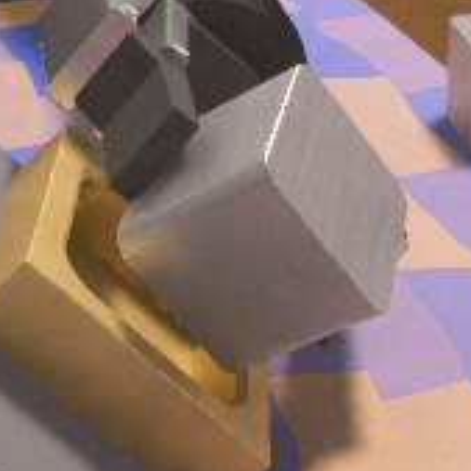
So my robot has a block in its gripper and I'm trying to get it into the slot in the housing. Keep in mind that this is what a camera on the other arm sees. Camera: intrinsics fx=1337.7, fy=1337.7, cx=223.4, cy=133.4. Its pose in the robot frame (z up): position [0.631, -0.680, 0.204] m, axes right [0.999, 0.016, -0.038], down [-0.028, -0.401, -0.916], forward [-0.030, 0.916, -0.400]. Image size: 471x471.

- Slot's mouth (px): (162, 281)
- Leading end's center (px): (197, 251)
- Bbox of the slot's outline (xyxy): [66, 161, 241, 414]
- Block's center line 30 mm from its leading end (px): (308, 200)
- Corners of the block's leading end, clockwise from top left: (164, 127), (273, 259), (233, 384), (108, 243)
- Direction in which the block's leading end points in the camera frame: [-0.77, 0.40, 0.49]
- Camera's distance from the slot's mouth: 29.4 cm
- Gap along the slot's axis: 10 mm
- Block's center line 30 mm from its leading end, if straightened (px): (297, 164)
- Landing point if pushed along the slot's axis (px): (167, 278)
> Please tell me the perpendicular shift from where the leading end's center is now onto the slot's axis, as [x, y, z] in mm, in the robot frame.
[-0.8, -2.6, 0.9]
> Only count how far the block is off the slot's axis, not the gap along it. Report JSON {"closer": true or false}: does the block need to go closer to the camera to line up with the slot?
{"closer": true}
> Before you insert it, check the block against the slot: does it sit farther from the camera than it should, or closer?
Farther
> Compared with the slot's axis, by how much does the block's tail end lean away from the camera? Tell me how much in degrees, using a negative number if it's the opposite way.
-13
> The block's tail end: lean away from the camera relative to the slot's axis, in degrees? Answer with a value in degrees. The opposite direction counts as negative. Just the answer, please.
-13
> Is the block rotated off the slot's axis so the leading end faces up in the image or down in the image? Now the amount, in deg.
Up, 14°
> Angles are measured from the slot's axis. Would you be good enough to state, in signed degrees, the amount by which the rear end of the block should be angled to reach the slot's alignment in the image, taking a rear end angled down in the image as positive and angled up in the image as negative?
-14°
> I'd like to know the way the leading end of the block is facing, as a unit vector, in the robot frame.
[-0.80, 0.28, -0.53]
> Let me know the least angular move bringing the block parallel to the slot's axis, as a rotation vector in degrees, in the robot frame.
[-11, -9, 12]
